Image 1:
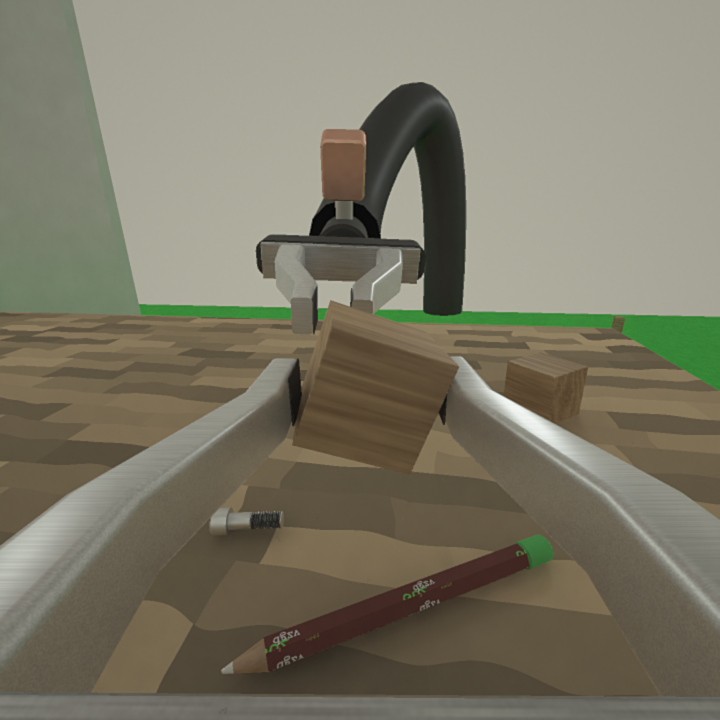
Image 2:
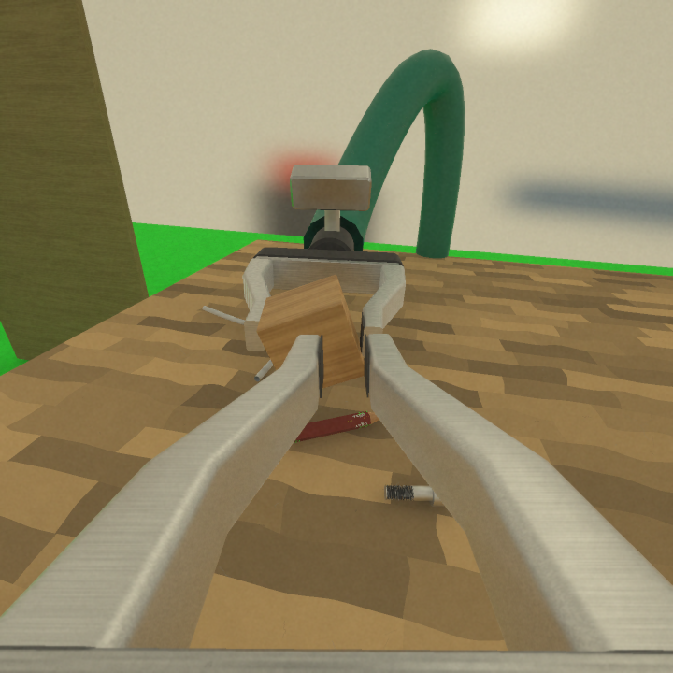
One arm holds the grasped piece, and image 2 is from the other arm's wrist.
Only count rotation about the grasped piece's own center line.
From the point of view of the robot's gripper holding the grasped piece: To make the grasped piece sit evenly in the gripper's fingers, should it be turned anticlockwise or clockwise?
Anticlockwise
